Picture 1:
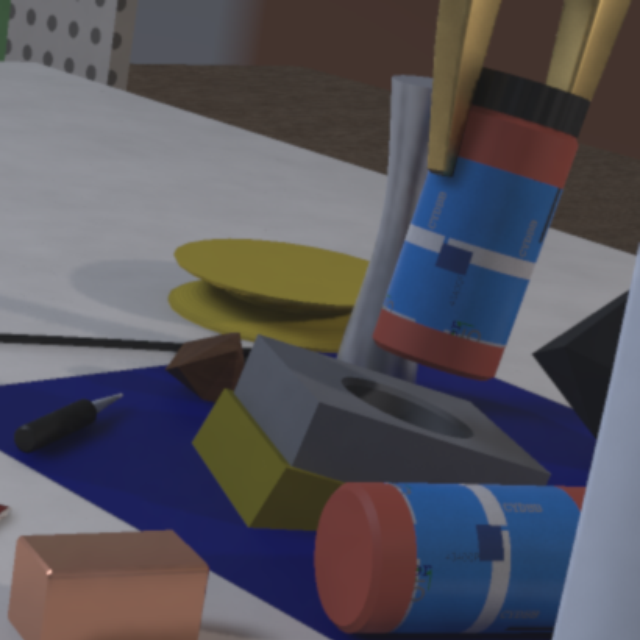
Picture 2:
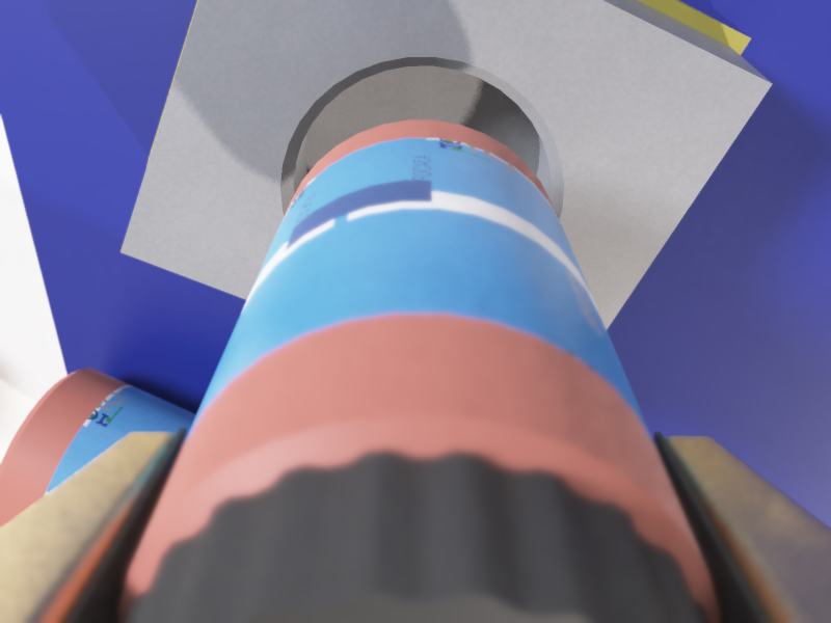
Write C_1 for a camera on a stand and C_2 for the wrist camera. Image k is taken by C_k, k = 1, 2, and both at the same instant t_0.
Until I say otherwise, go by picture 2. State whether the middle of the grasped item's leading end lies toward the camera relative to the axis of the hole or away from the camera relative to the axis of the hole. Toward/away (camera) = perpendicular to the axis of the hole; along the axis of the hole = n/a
away

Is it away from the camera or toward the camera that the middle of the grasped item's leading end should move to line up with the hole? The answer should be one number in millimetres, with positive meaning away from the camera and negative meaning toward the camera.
-1.6

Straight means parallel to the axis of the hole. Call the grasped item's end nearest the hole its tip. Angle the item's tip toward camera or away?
toward

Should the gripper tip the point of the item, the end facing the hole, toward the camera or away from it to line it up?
Toward the camera
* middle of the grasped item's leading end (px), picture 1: (431, 361)
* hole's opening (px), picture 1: (407, 407)
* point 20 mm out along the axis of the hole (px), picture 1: (431, 353)
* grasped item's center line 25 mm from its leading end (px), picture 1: (456, 290)
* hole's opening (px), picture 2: (422, 198)
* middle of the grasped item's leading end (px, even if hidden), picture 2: (420, 254)
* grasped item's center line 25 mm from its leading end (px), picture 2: (420, 325)
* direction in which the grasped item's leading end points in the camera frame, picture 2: [0.01, -0.42, 0.91]
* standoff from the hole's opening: 17.6 mm
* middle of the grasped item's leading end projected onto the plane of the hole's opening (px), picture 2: (421, 207)
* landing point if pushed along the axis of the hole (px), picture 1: (410, 409)

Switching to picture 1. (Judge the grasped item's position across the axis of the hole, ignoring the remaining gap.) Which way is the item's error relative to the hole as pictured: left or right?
Right

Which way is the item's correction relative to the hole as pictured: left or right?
Left
